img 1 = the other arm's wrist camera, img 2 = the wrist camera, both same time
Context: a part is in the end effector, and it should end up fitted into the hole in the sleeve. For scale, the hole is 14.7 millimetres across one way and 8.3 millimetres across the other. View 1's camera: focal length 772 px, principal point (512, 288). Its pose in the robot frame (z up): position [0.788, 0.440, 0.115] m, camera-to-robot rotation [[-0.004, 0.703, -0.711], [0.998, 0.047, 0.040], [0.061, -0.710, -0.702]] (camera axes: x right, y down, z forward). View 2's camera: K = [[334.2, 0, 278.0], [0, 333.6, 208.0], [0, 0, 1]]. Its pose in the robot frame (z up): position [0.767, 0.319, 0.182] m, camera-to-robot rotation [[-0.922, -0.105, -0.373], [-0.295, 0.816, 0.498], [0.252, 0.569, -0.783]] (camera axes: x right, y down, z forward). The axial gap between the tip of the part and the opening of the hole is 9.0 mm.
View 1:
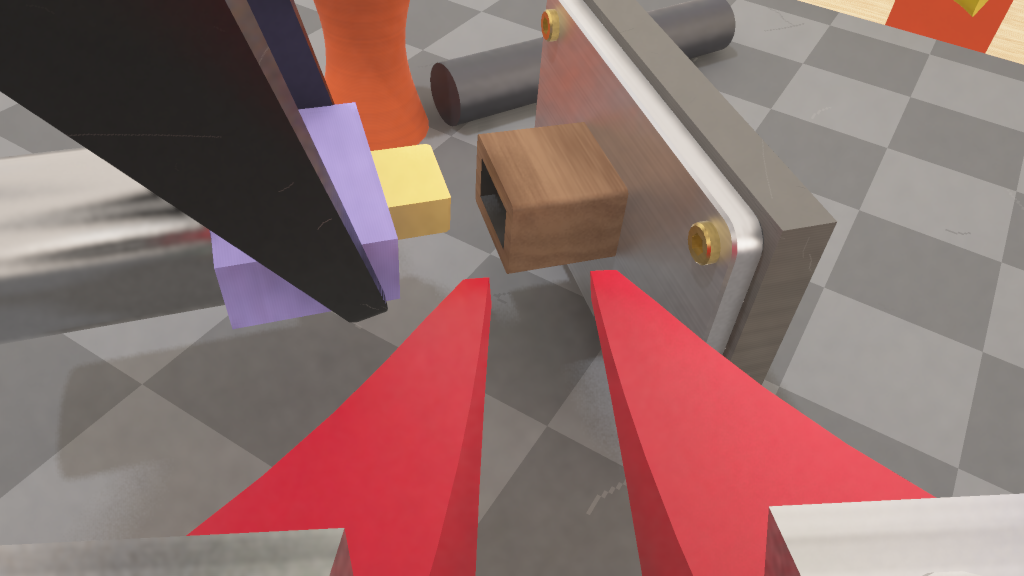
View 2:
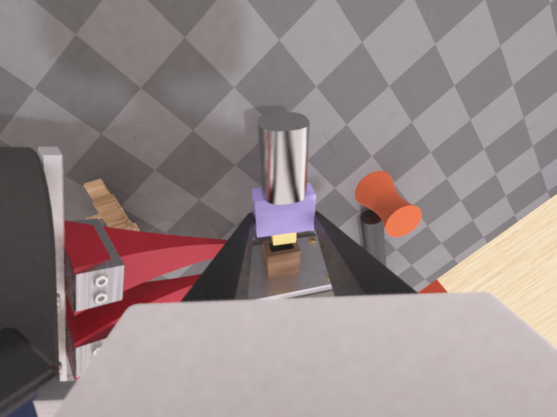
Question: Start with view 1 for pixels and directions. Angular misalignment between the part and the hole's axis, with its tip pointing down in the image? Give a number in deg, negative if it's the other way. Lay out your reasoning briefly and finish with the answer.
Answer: Tip at (440, 186)
50 mm back along its center line: (100, 236)
If it were straight, that would be at (101, 231)
The difference has a component of 5.0 px down in the image
At about 7.03 px/mm, that's 5.0 / 7.03 = 0.7 mm
Its back end leans asin(0.7 / 50) = 1° that way, so its tip points up in the image
Answer: -1
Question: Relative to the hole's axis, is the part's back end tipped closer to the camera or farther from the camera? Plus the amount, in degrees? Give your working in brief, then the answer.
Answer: Tip at (440, 186)
50 mm back along its center line: (100, 236)
If it were straight, that would be at (101, 231)
The difference has a component of 1.5 px closer to the camera
At about 1.73 px/mm, that's 1.5 / 1.73 = 0.9 mm
Its back end leans asin(0.9 / 50) = 1° that way, so its tip points farther from the camera
Answer: closer, 1°
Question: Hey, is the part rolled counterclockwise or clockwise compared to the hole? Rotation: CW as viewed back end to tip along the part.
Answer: clockwise
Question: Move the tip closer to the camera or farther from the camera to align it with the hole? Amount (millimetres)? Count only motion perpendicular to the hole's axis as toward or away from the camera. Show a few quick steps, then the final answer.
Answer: View 1: tip at (440, 186), hole at (492, 203)
View 2: tip at (283, 240), hole at (281, 245)
Let g be the gap along the axis, d the offset away from view 1's camera, and s the offset downward in view 1
s ≈ -3.8 mm
In view 1 it looks 7.9 mm out along the axis: 0.97 g + 0.24 d = 7.9
In view 2 it looks 1.2 mm across the axis (right is positive): 0.58 d - 0.82 s = 1.2
Solving: g = 9.0 mm, d = -3.3 mm
Answer: farther, 3.3 mm
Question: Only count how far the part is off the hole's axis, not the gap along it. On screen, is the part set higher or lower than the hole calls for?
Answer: higher
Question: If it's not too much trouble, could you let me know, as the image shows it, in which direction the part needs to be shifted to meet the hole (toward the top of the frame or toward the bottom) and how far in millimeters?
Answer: Toward the bottom of the frame, 3.8 mm
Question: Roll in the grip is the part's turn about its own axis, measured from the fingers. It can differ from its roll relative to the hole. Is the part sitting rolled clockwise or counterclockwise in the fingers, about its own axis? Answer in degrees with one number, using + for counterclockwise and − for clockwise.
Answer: +9
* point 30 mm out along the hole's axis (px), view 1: (310, 228)
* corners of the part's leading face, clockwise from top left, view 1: (430, 145), (450, 197), (449, 229), (430, 177)
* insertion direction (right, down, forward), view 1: [0.96, -0.16, 0.25]
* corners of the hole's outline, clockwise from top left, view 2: (268, 243), (290, 239), (294, 248), (271, 252)
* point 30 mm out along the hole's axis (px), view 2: (282, 206)
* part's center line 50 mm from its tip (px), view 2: (283, 165)
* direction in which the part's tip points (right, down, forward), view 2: [0.01, 0.81, 0.59]
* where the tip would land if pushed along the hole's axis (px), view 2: (283, 251)
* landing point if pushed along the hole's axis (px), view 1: (494, 179)
